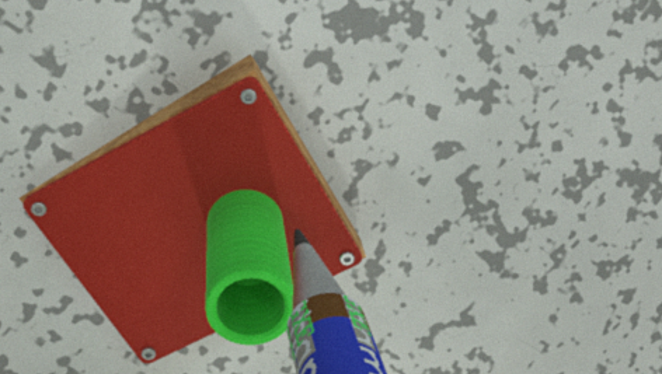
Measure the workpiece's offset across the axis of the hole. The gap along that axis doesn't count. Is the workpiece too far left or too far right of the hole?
right
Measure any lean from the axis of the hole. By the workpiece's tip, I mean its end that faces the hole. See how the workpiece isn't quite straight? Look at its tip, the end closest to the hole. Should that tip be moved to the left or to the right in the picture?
Right
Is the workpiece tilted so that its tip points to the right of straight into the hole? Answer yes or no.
no
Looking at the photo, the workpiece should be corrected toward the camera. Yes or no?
No
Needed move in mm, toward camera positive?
-40 mm
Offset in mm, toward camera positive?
40 mm
